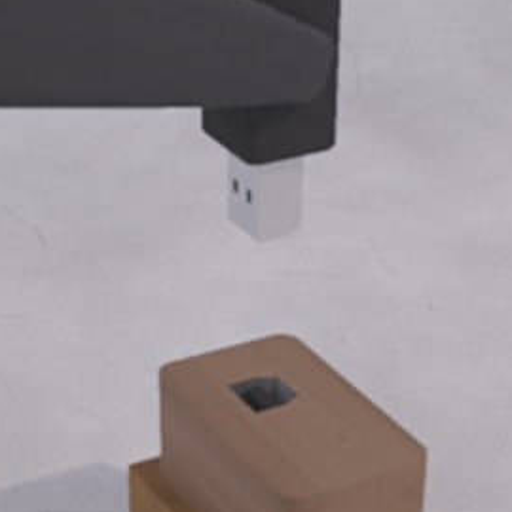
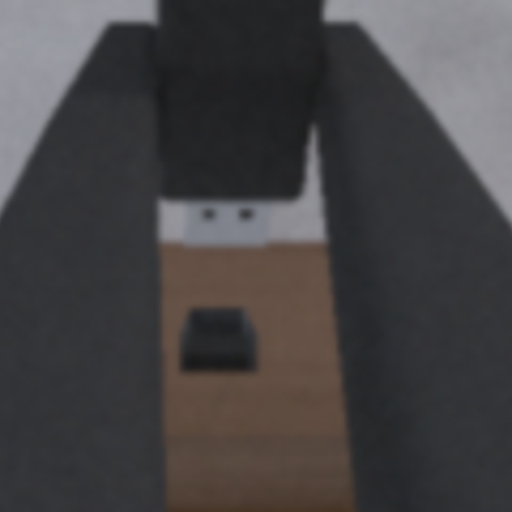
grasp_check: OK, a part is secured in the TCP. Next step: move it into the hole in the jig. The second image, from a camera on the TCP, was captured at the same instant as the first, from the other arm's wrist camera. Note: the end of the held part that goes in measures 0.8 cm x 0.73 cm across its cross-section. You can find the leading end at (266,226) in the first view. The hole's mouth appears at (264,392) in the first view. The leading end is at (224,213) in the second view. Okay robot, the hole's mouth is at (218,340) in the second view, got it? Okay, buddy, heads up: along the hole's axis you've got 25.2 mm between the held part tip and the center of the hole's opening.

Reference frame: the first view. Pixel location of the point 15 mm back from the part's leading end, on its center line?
(268,117)

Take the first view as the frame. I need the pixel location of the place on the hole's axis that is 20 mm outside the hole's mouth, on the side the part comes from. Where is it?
(266,262)

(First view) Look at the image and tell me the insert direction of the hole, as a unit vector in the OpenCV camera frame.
[-0.03, 0.84, 0.55]

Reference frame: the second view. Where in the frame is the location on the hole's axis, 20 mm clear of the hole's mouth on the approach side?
(224,241)

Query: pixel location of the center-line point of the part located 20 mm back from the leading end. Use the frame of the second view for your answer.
(231,96)

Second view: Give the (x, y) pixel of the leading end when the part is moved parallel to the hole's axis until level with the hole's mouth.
(216,340)

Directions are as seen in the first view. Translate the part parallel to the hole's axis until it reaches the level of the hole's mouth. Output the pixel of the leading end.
(264,392)

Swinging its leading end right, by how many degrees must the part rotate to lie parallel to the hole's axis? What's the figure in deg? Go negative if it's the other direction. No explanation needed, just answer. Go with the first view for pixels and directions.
0
